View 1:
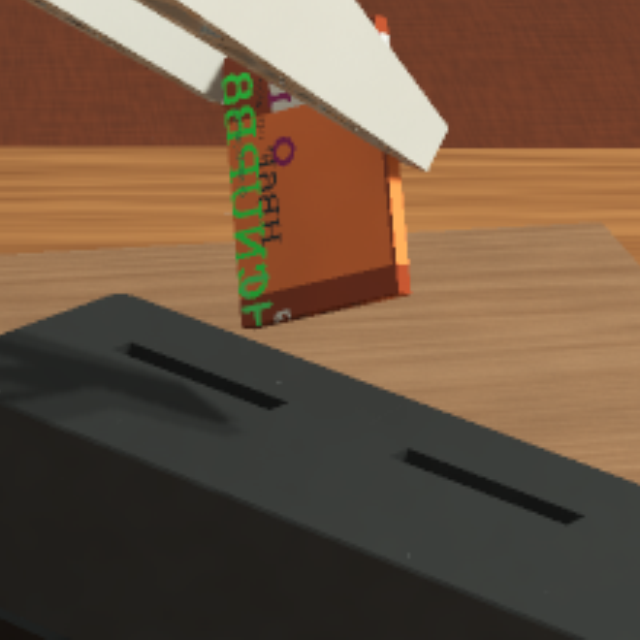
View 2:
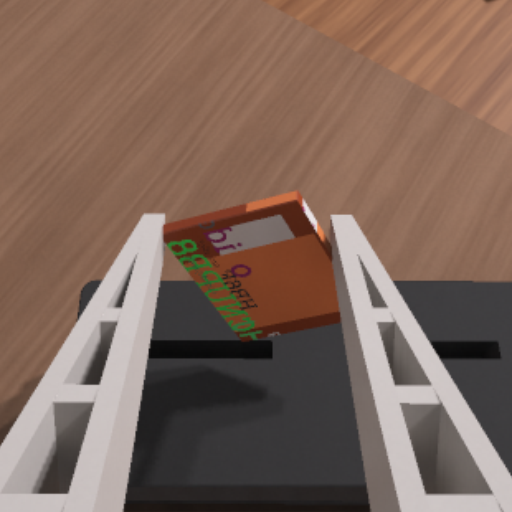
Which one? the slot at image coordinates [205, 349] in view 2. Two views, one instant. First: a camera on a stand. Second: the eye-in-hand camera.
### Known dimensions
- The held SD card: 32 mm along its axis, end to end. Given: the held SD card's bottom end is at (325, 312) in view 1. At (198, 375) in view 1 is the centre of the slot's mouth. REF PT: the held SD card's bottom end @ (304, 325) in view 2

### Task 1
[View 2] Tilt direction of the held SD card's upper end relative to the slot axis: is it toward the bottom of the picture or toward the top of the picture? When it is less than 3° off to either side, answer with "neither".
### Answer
Up
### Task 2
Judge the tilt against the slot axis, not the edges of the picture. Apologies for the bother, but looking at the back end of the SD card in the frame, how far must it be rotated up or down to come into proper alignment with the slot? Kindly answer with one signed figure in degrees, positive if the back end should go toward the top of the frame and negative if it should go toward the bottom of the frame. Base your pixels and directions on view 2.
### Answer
-17°
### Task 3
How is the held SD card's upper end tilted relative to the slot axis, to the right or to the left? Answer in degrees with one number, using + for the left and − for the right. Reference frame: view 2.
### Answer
25
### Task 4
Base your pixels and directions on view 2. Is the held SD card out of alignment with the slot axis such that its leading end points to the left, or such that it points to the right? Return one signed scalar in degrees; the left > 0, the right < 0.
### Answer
-25
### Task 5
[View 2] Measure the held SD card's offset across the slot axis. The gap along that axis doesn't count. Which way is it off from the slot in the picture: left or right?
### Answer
Right
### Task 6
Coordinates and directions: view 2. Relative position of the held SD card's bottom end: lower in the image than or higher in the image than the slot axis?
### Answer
Higher
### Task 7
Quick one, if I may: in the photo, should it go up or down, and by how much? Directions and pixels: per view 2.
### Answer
Down, 1.0 mm
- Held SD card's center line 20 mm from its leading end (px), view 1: (310, 139)
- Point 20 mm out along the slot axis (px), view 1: (204, 214)
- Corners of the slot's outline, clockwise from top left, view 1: (111, 349), (130, 342), (288, 402), (269, 410)
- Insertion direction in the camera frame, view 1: [-0.05, 0.96, 0.26]
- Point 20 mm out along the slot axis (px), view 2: (200, 319)
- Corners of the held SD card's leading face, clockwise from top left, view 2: (243, 331), (368, 306), (369, 317), (242, 342)
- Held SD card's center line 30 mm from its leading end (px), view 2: (232, 220)
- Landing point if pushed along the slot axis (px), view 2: (300, 343)
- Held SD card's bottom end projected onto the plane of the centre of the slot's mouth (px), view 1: (320, 417)
